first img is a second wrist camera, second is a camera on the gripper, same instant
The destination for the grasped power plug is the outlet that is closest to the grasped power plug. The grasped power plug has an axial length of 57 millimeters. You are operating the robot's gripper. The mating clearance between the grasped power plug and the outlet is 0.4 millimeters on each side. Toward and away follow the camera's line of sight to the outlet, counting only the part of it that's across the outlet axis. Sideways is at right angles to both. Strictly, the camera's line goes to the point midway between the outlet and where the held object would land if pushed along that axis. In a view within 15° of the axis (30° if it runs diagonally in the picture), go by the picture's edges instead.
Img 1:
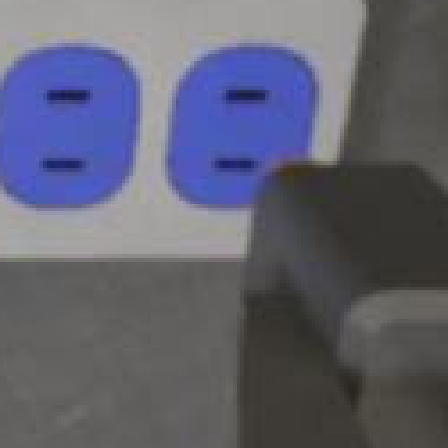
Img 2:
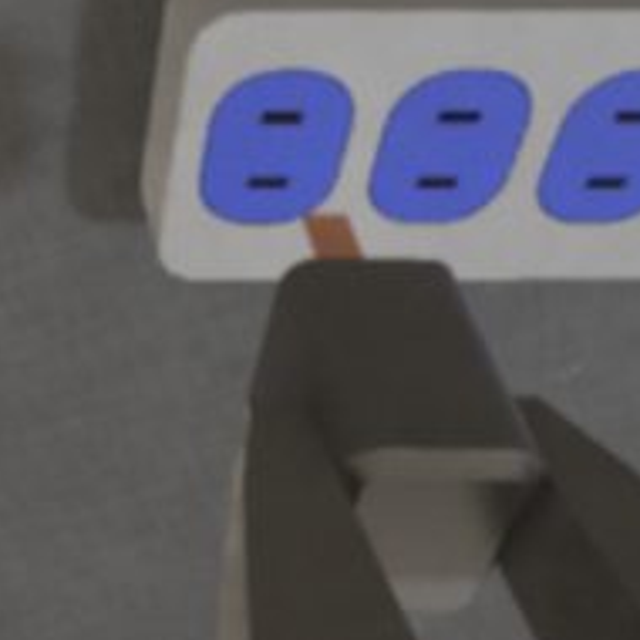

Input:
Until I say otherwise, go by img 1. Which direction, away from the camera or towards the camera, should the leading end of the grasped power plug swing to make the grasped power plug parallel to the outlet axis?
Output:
Towards
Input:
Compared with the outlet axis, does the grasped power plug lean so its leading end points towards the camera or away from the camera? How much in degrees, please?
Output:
2° away
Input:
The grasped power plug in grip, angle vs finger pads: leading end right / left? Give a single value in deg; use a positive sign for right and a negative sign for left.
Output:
-1
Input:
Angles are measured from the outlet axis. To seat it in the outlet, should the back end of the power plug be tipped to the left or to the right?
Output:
left
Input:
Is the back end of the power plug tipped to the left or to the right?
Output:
right
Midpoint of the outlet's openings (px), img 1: (241, 130)
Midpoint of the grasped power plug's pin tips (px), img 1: (285, 201)
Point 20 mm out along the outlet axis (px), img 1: (271, 184)
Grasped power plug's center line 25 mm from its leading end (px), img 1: (341, 281)
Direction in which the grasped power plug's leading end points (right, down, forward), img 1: [-0.02, -0.46, 0.89]
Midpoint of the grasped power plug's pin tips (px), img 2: (314, 249)
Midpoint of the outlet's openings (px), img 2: (274, 151)
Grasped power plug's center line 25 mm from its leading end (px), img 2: (353, 363)
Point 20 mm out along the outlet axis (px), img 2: (303, 217)
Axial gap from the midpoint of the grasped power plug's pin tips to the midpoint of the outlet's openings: 27.3 mm
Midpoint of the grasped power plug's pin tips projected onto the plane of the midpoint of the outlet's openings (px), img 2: (274, 156)
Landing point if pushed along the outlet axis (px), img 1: (241, 125)
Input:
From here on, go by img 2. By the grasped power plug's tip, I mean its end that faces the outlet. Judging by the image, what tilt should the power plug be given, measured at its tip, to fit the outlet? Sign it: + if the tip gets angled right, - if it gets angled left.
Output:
-2°
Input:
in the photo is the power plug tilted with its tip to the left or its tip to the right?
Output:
right
